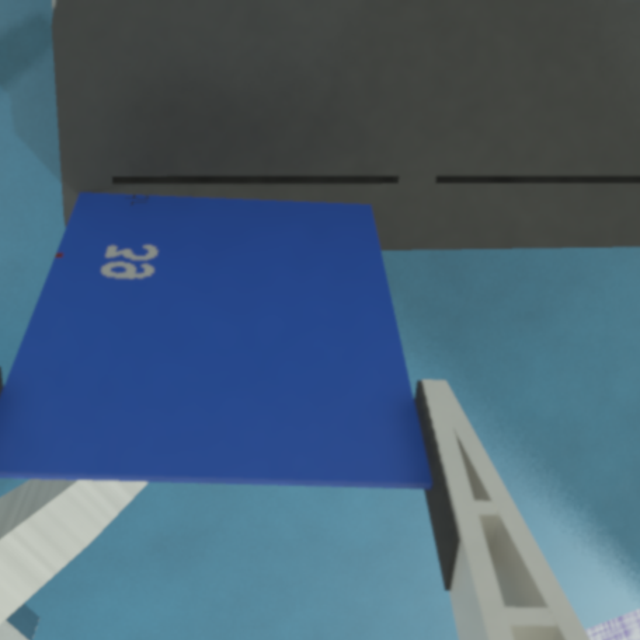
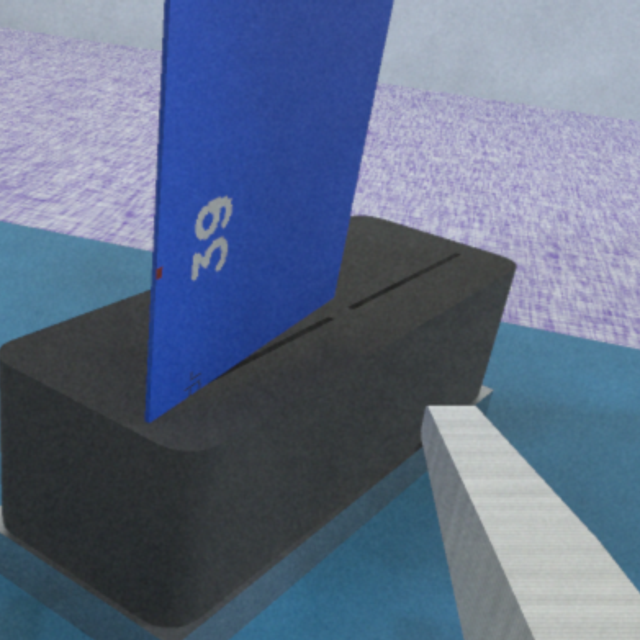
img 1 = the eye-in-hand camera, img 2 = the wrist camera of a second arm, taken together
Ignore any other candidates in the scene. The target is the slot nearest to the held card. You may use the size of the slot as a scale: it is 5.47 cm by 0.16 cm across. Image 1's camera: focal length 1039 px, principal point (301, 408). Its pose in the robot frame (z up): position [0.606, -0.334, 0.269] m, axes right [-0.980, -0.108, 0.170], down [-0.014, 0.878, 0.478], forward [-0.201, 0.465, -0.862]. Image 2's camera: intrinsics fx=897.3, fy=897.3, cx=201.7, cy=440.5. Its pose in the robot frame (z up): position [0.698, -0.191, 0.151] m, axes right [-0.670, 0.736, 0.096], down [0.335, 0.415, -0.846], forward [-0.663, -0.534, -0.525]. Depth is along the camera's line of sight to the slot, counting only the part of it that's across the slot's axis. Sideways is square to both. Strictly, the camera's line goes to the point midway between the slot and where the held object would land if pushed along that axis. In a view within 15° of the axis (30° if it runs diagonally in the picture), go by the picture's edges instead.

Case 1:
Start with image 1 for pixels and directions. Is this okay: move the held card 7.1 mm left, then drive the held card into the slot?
No. That move goes the wrong way. Swing the held card's back end 9° right, pivoting on its tip. Shift the held card 7.1 mm right. Then guide it straight in.
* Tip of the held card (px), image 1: (226, 200)
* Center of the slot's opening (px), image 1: (259, 180)
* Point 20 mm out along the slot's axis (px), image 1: (274, 213)
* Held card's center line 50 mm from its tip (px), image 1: (216, 331)
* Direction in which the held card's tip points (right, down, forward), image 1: [-0.03, -0.55, 0.83]
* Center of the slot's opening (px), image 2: (255, 356)
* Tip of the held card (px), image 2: (249, 353)
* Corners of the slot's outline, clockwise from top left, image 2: (158, 401), (326, 317), (333, 320), (165, 405)
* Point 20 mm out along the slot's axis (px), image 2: (269, 254)
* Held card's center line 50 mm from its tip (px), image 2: (288, 65)
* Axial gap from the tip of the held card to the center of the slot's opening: 3.8 mm
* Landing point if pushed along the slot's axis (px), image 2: (246, 372)
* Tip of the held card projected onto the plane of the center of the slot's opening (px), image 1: (224, 194)

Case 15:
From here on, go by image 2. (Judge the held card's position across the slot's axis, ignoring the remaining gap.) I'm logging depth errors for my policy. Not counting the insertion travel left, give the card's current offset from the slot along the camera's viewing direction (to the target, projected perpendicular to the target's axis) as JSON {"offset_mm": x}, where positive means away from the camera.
{"offset_mm": -7.0}

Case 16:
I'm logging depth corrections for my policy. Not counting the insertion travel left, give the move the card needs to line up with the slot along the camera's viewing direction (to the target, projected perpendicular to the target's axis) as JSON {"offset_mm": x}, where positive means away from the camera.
{"offset_mm": 7.0}
